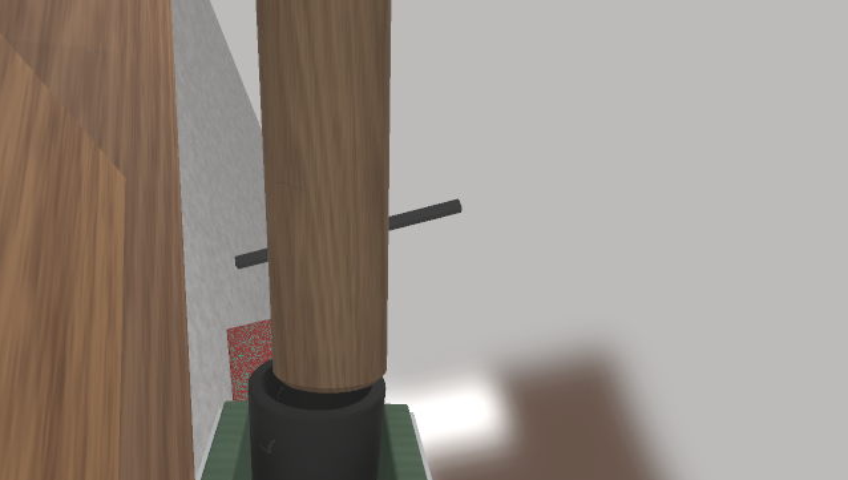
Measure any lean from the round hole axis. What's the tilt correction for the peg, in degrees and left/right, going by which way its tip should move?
3° left

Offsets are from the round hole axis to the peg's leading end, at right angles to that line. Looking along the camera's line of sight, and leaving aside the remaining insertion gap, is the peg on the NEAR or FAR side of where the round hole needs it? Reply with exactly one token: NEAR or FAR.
NEAR

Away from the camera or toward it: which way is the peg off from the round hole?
toward

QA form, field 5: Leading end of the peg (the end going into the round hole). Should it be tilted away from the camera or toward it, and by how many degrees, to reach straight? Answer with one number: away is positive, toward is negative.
10°

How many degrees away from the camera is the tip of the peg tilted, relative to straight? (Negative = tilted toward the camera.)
-10°

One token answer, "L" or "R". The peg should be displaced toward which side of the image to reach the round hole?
L
